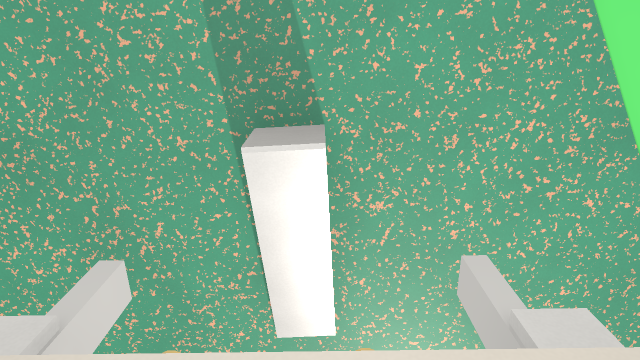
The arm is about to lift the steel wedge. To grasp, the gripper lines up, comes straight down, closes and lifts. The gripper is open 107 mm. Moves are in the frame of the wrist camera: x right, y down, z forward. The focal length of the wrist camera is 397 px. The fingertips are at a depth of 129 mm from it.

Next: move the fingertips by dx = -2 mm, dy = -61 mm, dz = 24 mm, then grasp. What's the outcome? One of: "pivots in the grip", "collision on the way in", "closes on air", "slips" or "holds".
closes on air

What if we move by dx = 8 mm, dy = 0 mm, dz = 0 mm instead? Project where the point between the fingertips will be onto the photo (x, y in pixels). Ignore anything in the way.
(318, 276)
